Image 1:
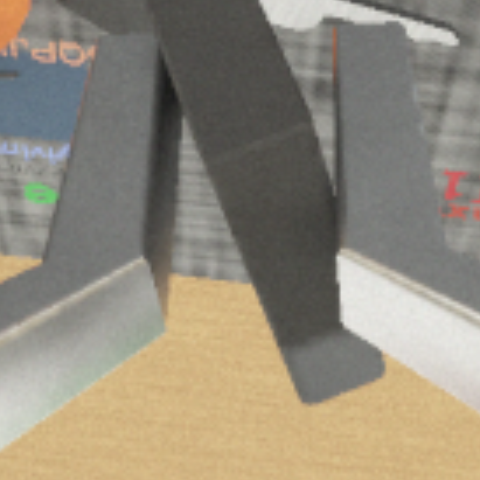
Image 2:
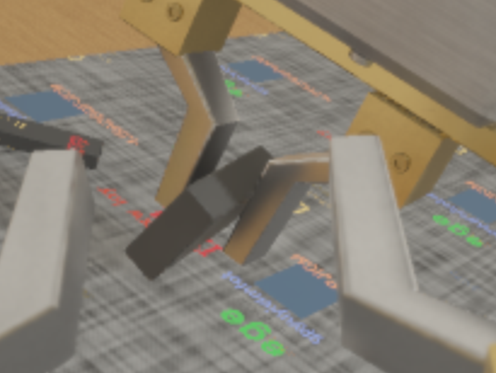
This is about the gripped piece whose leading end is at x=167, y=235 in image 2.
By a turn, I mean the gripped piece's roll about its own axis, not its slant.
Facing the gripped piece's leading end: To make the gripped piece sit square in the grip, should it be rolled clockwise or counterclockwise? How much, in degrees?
counterclockwise, 18°
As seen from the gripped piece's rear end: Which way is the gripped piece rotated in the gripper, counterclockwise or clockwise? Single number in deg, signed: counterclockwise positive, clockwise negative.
18
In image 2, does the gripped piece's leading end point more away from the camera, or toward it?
toward
